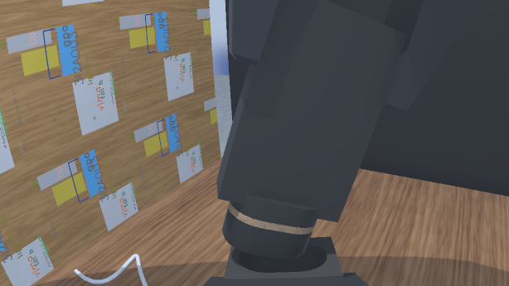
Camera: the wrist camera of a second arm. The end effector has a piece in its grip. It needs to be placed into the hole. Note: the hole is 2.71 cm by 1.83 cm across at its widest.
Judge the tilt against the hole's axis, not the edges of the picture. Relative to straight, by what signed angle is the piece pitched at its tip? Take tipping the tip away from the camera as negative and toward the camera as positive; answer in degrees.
-3°

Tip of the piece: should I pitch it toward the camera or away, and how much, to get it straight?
Toward, 3°

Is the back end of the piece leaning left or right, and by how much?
Right, 18°

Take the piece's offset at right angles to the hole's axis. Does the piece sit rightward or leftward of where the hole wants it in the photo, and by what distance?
Leftward, 5.6 mm

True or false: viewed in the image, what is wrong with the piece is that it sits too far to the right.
False

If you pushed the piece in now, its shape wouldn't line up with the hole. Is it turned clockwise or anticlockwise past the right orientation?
It's turned anticlockwise past it.

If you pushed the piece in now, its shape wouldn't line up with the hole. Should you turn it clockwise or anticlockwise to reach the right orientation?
Turn it clockwise.

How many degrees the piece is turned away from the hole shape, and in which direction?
11° counterclockwise
